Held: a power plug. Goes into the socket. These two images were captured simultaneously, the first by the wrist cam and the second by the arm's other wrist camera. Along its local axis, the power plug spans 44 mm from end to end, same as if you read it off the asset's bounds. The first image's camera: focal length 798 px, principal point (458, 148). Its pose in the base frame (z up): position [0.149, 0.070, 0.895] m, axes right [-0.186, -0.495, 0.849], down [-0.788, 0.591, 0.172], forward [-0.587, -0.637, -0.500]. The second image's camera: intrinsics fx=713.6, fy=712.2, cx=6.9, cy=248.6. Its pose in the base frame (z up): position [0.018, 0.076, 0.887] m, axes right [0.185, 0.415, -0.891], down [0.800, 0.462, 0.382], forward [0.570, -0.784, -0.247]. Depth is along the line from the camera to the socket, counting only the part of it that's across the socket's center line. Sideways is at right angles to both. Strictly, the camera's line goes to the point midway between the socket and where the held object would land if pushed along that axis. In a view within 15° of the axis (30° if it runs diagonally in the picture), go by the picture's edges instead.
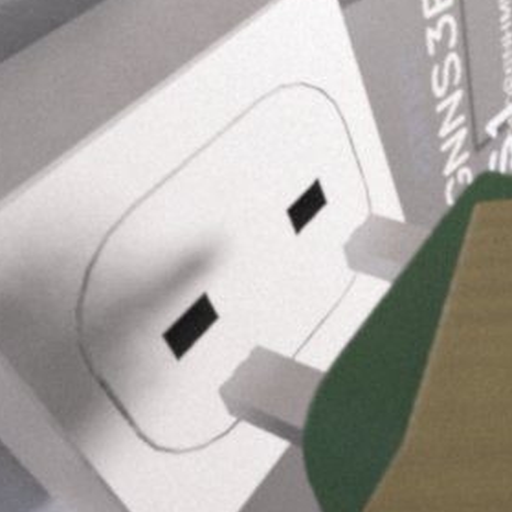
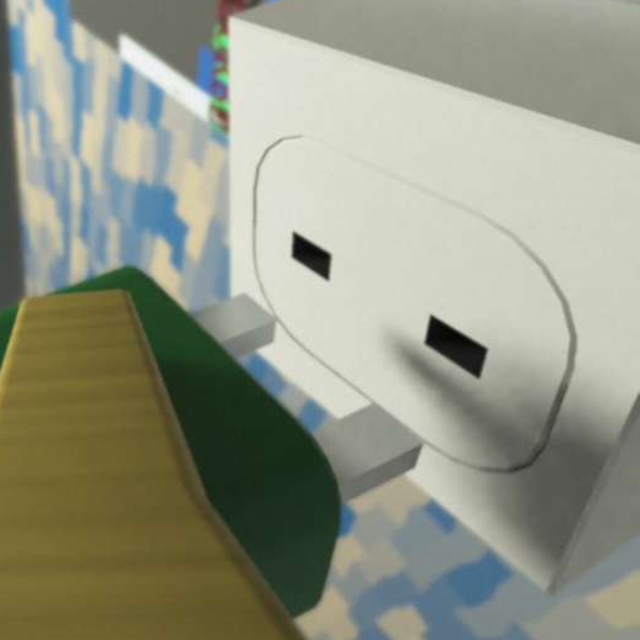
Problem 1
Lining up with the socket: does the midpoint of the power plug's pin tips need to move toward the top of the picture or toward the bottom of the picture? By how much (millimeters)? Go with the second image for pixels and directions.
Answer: Up, 4.5 mm
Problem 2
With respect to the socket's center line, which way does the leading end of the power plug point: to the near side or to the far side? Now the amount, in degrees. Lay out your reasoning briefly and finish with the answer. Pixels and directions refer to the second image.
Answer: Leading end at (323, 368)
10 mm back along its center line: (253, 399)
If it were straight, that would be at (255, 405)
The difference has a component of 1.3 px to the near side
At about 3.88 px/mm, that's 1.3 / 3.88 = 0.3 mm
Its tail end leans asin(0.3 / 10) = 2° that way, so its leading end points to the far side
So: Far side, 2°
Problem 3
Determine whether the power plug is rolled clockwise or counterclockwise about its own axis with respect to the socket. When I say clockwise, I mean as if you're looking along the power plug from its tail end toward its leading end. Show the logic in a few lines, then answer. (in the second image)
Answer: Across its leading end, its midline runs from (246, 302) to (423, 453)
Matched to the socket, that would run from (246, 304) to (423, 451)
So it's rolled about 2° clockwise
So: Clockwise
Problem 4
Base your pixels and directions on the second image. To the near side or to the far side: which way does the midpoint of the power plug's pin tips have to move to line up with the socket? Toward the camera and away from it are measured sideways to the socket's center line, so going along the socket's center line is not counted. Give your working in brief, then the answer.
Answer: The second image: leading end at (323, 368), socket at (375, 296)
The first image: leading end at (302, 302), socket at (253, 262)
Let g be the gap along the axis, d the offset away from the second image's camera, and s the offset downward in the second image
s ≈ 4.5 mm
In the second image it looks 9.3 mm out along the axis: 0.8 g + 0.6 d - 0.02 s = 9.3
In the first image it looks 2.6 mm across the axis (down is positive): -0.93 d + 0.37 s = 2.6
Solving: g = 12.5 mm, d = -1.0 mm
So: Far side
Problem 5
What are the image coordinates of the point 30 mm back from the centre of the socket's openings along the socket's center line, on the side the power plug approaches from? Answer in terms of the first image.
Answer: (455, 330)
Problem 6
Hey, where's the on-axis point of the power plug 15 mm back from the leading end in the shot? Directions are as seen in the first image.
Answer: (415, 343)
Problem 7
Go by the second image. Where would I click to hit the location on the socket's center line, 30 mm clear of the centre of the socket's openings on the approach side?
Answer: (178, 399)
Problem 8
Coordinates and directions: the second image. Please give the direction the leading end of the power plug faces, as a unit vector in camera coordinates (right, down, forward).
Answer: [0.92, -0.31, 0.26]
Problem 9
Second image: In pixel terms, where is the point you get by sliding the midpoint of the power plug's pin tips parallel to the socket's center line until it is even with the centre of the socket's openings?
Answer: (402, 325)
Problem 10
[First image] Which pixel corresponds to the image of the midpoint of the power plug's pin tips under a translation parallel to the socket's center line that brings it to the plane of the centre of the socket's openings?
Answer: (225, 275)
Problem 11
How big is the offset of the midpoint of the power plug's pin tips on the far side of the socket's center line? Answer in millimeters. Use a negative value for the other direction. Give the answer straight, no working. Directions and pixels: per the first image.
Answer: -3.8
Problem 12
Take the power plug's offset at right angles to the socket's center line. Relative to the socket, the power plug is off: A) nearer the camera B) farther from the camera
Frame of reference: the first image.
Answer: A
